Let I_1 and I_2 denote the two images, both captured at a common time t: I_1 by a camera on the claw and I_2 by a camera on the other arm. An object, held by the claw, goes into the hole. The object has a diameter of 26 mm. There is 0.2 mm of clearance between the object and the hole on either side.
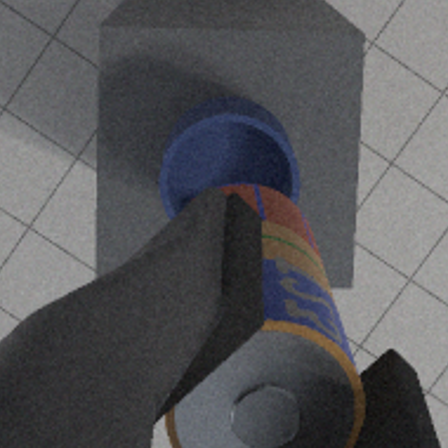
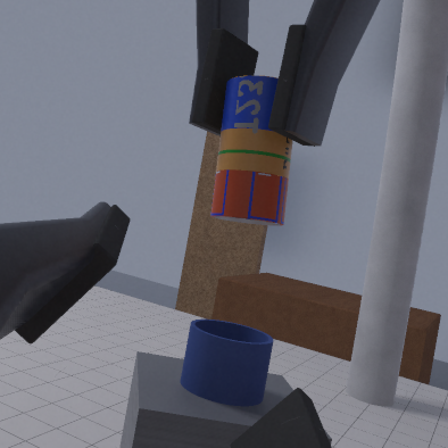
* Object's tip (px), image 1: (239, 252)
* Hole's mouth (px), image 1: (229, 183)
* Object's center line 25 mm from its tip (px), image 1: (250, 321)
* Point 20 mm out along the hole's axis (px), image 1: (231, 210)
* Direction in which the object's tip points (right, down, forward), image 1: [-0.06, -0.24, 0.97]
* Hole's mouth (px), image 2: (231, 330)
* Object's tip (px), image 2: (246, 221)
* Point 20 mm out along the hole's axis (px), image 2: (241, 275)
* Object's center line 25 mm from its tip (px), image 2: (254, 152)
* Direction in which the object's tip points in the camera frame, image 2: [-0.13, 0.99, -0.11]
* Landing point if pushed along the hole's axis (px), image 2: (227, 329)
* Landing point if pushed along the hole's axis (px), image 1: (235, 193)

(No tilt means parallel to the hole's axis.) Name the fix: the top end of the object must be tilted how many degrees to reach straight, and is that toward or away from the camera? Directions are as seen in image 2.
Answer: 5 degrees toward the camera

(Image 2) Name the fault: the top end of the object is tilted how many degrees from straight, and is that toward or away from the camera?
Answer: 5 degrees away from the camera

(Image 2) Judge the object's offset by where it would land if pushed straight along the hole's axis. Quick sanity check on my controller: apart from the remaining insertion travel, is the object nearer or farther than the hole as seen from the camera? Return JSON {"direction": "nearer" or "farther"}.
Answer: {"direction": "farther"}

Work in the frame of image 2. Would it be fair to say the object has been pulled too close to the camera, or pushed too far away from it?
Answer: pushed

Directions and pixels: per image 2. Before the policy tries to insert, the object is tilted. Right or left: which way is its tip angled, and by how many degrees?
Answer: Right, 4 degrees

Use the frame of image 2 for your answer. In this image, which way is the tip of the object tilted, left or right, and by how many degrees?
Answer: Right, 4 degrees

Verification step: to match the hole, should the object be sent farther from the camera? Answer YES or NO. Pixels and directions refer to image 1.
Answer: NO

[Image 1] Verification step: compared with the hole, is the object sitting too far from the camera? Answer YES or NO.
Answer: YES
